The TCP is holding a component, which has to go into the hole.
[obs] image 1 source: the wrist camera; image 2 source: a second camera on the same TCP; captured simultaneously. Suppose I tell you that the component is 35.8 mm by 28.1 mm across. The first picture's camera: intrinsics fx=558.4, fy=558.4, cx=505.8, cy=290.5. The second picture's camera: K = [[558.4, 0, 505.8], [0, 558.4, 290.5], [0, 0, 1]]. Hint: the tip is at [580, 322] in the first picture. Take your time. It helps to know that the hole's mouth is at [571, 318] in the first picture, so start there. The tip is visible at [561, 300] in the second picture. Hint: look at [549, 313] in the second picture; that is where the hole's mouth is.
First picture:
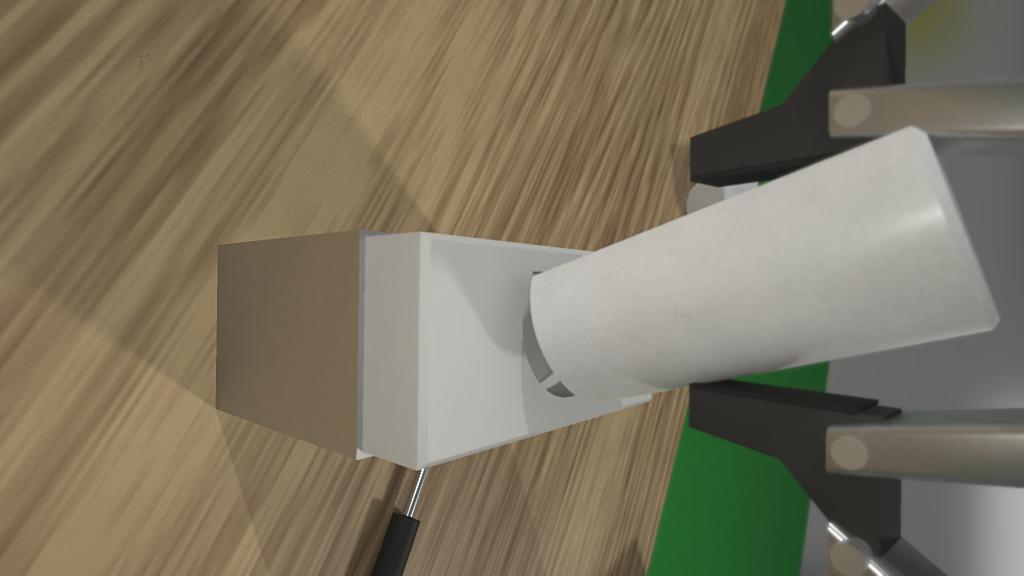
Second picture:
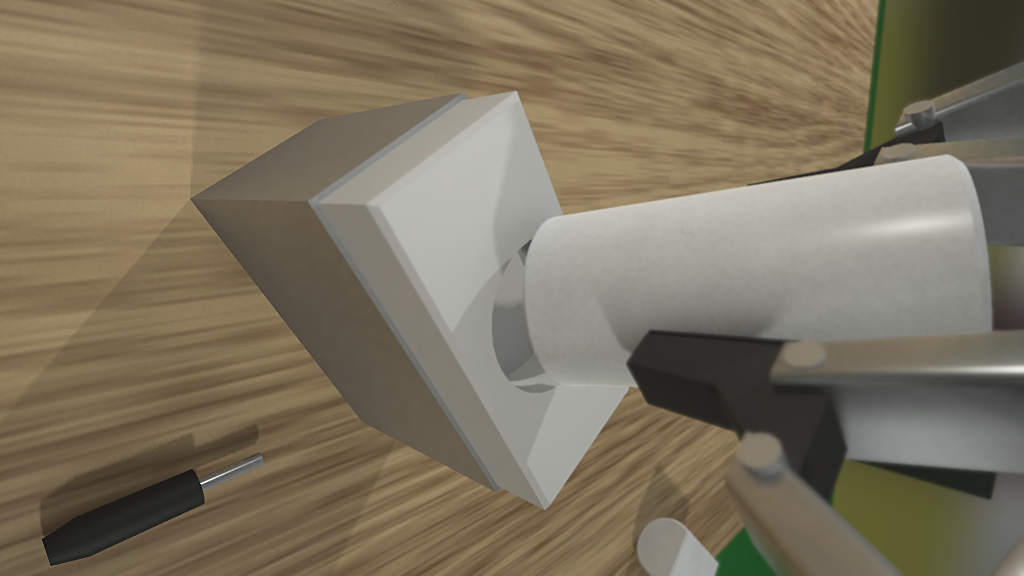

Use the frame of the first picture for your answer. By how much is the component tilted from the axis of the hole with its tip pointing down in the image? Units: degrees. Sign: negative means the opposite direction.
+17
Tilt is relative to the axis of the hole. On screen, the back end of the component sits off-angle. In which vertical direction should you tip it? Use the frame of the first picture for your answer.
Down
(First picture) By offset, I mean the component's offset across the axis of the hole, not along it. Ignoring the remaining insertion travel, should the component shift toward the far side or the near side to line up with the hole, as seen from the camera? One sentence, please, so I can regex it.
It should shift toward the far side.
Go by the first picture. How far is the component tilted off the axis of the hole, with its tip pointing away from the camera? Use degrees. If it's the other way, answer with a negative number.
+2
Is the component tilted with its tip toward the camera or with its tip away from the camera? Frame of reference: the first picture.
It's tilted 2° with its tip away from the camera.
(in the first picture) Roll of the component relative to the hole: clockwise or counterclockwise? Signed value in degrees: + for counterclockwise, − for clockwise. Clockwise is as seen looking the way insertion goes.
+1
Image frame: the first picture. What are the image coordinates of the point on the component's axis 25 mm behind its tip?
[684, 290]
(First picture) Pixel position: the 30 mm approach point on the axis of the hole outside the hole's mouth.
[696, 325]
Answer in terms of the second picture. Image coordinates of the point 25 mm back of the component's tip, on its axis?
[679, 292]
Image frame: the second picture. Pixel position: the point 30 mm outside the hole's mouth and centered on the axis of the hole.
[671, 336]
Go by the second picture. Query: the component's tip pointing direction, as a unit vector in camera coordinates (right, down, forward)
[-0.85, 0.07, 0.52]
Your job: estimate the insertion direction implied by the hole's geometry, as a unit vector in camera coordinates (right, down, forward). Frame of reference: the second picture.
[-0.71, -0.12, 0.69]
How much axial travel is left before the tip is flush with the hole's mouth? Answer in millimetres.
6 mm
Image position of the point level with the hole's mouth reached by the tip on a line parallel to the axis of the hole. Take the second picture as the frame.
[541, 297]
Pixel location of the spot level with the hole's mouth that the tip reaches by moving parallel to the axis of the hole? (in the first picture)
[559, 321]
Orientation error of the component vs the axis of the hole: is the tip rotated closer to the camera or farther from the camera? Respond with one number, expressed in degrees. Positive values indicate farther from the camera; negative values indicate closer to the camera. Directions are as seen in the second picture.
-11
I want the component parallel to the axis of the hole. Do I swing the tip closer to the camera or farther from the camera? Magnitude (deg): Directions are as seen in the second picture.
11° farther
